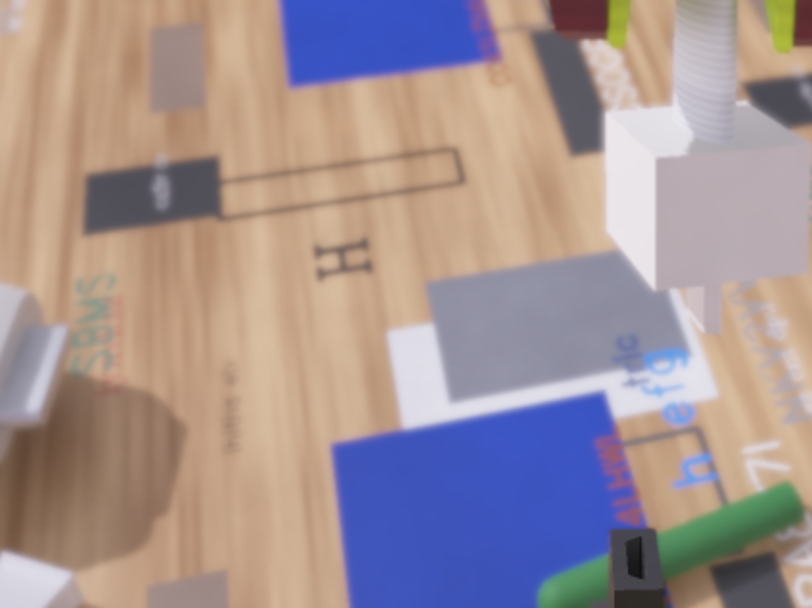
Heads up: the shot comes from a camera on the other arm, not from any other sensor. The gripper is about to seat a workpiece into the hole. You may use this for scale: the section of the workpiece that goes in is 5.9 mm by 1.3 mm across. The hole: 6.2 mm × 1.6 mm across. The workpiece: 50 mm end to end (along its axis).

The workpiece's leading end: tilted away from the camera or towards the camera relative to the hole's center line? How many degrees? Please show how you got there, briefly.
If it were straight, the workpiece would be seen about 65° from end-on
It's seen about 66° from end-on
Its back end leans 66 - 65 = 1° away from the camera, so its leading end points towards the camera
Final answer: 1° towards

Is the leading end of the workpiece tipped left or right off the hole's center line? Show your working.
Leading end at [701, 321]
20 mm back along its center line: [704, 84]
If it were straight, that would be at [711, 86]
The difference has a component of 7.4 px left
At about 12.82 px/mm, that's 7.4 / 12.82 = 0.6 mm
Its back end leans asin(0.6 / 20) = 2° that way, so its leading end points right
Final answer: Right

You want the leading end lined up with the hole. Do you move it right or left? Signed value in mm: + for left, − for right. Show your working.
Leading end at [701, 321], hole at [635, 557]
Gap along the axis ≈ 22.2 mm
Pushed straight in, it lands at [691, 556]
Its miss has a component of 55.7 px right
Scale that way ≈ 11.55 px/mm
Offset = 55.7 / 11.55 = 4.8 mm
Final answer: 4.8

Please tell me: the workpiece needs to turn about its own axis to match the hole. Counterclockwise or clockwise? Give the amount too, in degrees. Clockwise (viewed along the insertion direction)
12° clockwise

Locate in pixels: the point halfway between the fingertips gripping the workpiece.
[698, 15]

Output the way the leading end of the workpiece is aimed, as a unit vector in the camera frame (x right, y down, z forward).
[0.00, 0.97, 0.25]

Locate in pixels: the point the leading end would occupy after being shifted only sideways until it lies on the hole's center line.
[642, 322]

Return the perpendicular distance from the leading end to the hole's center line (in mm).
4.8

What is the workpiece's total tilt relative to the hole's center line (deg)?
2
